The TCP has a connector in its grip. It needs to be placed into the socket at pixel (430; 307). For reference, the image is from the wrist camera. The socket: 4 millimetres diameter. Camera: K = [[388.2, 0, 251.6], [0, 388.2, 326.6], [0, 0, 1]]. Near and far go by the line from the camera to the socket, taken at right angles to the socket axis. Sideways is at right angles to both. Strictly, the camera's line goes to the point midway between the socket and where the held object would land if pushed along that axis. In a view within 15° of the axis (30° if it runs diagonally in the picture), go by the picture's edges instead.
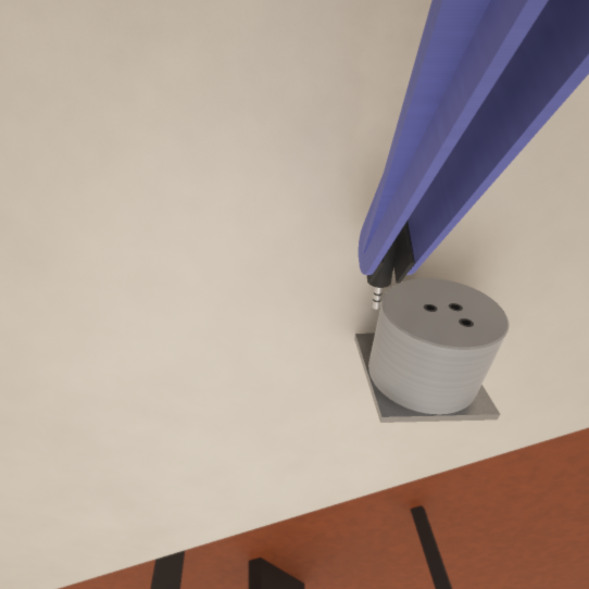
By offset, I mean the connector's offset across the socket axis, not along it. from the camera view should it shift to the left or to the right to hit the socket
to the right

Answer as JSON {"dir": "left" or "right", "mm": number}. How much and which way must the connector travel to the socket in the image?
{"dir": "right", "mm": 22.8}

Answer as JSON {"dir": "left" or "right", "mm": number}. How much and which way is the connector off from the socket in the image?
{"dir": "left", "mm": 22.8}

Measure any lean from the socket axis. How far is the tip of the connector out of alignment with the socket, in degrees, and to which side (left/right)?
3 degrees, right

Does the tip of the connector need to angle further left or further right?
Further left

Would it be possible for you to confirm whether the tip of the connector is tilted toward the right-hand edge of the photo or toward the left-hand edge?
It is tilted toward the right-hand edge.

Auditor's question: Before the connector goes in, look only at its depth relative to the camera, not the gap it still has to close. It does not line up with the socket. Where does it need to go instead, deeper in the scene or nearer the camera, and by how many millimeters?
Deeper in the scene, 11.1 mm

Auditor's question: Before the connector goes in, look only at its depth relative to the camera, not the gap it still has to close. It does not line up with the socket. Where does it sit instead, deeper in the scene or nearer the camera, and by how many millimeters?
Nearer the camera, 11.1 mm
